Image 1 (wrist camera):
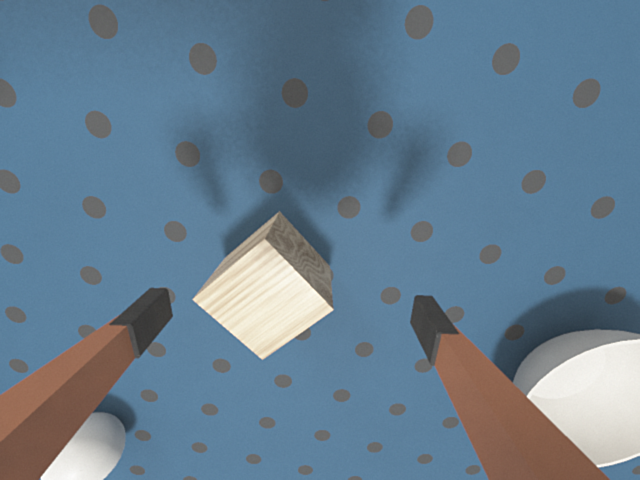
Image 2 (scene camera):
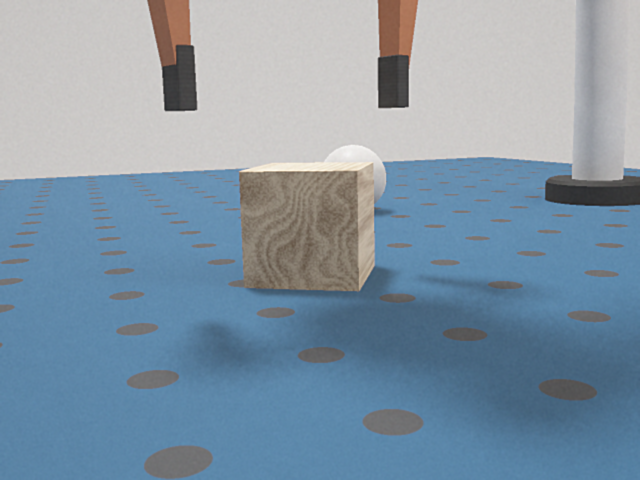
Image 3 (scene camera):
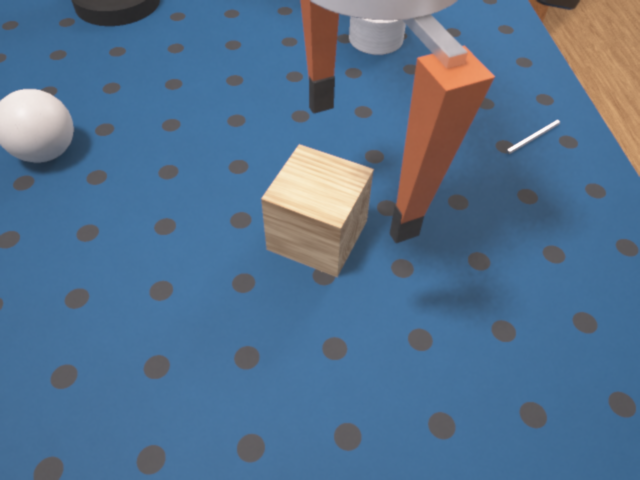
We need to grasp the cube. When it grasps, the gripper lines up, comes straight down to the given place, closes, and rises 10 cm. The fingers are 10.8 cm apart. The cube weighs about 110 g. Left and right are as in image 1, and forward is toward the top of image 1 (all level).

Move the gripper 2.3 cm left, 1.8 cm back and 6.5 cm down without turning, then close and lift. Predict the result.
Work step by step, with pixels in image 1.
Open fingertips: (190, 271) and (346, 276)
Their height above the table: 1.9 cm
Way in: clear.
The fingers overlap it by 3.7 cm from their tips.
Width at the pads: 7.9 cm
Once gripped, the pads press on it head-on.
Weight: about 110 g
Center of mass: (271, 280), 0.1 cm horizontally from the middle of where it's gripped
The pads can hold that.
Answer: It's held firmly, and lifts cleanly.
